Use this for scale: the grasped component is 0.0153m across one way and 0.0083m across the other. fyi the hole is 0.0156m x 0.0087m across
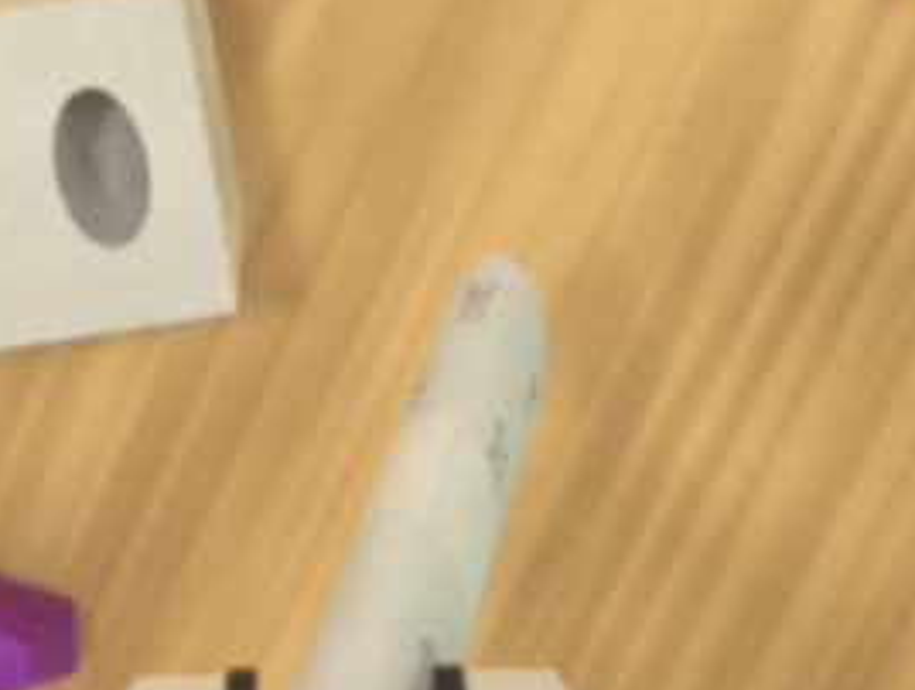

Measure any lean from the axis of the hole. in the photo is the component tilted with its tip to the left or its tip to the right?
right
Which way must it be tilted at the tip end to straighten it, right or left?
left
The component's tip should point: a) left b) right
a
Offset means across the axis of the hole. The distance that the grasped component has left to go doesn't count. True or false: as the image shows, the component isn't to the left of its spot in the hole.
True
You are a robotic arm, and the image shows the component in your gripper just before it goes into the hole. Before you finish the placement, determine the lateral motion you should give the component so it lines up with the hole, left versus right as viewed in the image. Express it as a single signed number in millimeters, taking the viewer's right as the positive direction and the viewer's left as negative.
-33.2 mm
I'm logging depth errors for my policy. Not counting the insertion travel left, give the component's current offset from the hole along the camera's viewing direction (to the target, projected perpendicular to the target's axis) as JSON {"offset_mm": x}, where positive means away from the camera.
{"offset_mm": 3.2}
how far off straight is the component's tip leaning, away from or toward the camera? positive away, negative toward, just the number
-3°
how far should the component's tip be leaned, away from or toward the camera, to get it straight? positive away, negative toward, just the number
+3°
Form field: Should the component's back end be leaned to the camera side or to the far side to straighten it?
The back end should be leaned 3° to the camera side.
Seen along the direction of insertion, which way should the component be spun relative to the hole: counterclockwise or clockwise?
It should be spun counterclockwise.
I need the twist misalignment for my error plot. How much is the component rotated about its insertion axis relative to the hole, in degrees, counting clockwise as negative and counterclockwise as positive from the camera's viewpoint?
-8°
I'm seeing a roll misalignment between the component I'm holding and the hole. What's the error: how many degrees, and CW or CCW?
8° CW
